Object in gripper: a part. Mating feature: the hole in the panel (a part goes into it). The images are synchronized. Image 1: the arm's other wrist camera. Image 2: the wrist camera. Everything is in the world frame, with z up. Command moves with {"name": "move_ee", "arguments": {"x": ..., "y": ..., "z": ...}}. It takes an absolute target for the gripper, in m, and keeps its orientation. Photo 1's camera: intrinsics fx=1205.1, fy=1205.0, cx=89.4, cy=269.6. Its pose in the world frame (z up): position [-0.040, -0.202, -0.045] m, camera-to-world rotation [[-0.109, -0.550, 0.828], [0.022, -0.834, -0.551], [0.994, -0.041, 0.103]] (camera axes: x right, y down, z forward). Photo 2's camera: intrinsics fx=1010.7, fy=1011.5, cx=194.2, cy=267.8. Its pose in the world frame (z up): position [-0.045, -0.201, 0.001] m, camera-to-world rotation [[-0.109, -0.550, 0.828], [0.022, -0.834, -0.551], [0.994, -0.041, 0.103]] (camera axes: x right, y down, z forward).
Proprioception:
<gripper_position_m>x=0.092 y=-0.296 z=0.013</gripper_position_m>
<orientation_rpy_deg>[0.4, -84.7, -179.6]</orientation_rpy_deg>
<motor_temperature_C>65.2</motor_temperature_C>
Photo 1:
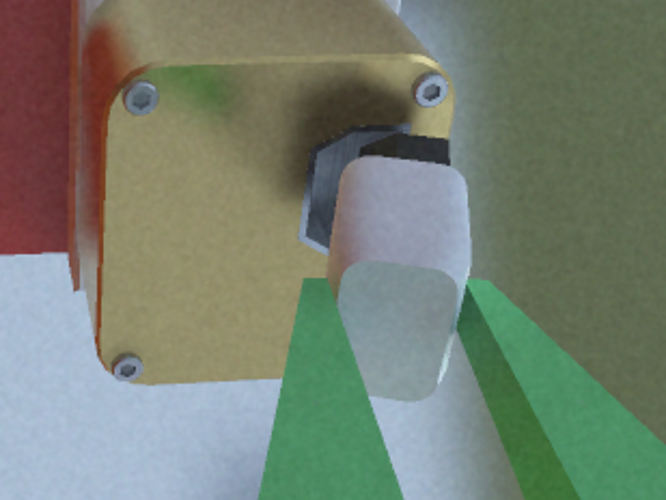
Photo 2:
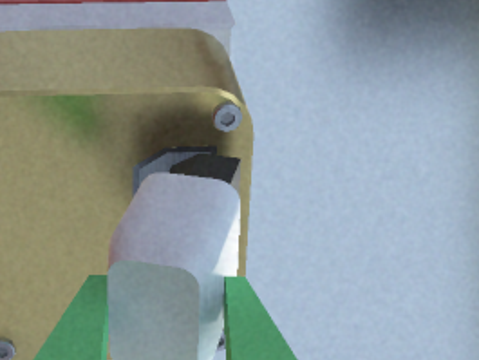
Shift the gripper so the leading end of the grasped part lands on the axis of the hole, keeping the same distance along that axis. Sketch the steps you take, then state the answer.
Now at x=0.092 y=-0.296 z=0.013
Move by x=0.000 y=-0.002 z=-0.005
x: 0.092 + 0.000 = 0.092
y: -0.296 - 0.002 = -0.298
z: 0.013 - 0.005 = 0.008
Answer: {"name": "move_ee", "arguments": {"x": 0.092, "y": -0.298, "z": 0.008}}
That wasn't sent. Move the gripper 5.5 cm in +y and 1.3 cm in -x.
{"name": "move_ee", "arguments": {"x": 0.079, "y": -0.241, "z": 0.013}}
